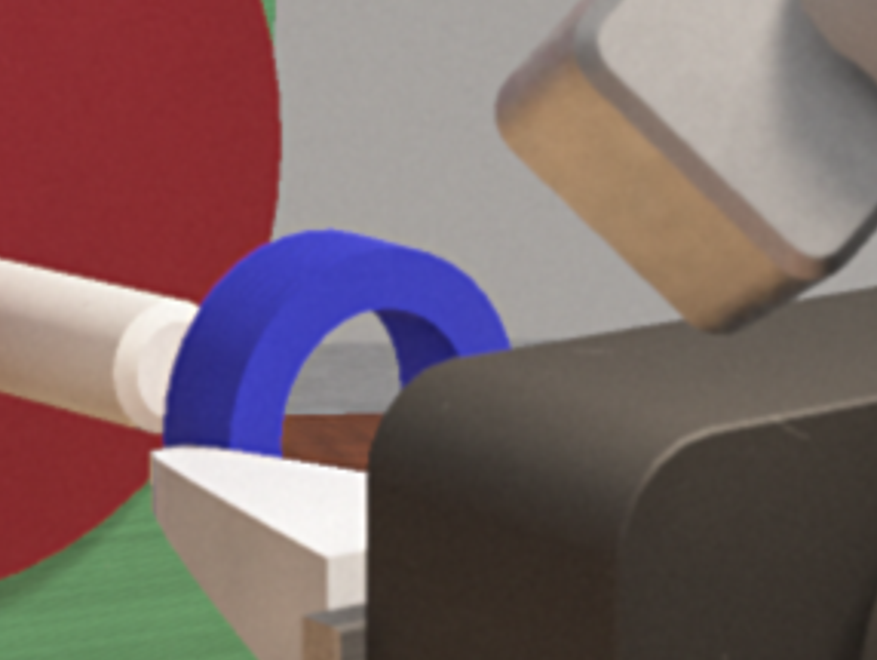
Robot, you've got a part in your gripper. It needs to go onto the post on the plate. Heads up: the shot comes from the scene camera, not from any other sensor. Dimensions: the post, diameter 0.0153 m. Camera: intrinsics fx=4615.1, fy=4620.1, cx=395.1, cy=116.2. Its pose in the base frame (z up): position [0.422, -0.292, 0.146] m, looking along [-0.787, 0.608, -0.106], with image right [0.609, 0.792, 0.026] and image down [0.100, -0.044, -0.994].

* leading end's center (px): [307, 404]
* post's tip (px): [178, 369]
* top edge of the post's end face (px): [191, 321]
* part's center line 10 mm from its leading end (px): [360, 421]
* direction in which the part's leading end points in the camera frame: [-0.61, -0.14, 0.78]
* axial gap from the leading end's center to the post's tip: 10 mm
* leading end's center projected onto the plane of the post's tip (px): [253, 390]
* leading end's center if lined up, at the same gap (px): [232, 382]
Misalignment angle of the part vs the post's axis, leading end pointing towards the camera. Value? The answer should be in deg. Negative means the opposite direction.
+1
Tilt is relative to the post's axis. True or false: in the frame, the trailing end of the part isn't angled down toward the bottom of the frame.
False
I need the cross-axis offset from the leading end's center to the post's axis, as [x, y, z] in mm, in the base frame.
[0.0, -10.5, 3.3]
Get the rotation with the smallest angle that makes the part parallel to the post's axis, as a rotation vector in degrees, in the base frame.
[0, -2, 0]
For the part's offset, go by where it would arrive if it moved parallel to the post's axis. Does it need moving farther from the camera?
No.
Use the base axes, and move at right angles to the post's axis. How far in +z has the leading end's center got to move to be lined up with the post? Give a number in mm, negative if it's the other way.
+3
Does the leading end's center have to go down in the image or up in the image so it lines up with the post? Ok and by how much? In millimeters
0 mm
